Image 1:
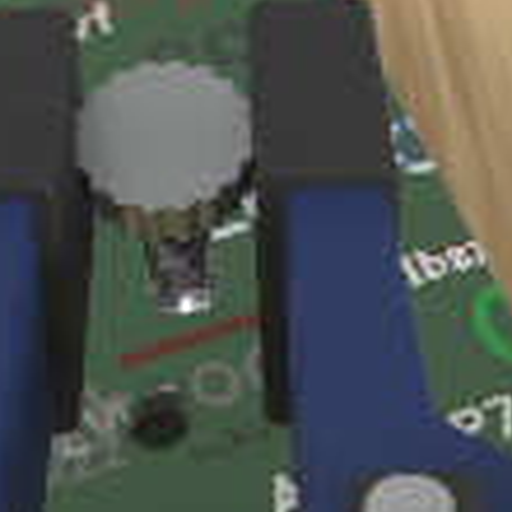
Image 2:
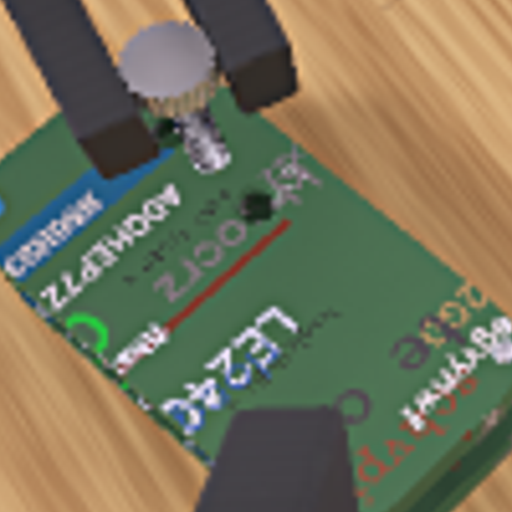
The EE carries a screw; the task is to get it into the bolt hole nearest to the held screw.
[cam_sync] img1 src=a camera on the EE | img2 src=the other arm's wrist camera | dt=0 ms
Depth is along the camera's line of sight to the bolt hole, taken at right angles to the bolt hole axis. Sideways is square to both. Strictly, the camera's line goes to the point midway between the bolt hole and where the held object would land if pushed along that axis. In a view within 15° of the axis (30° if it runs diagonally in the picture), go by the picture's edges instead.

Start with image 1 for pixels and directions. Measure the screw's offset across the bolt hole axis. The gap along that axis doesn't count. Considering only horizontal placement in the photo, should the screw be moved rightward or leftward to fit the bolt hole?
It should be moved leftward.
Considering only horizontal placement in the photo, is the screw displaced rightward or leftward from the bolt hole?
It's displaced rightward.
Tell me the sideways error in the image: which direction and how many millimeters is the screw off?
Right, 3.6 mm
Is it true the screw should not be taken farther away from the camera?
Yes
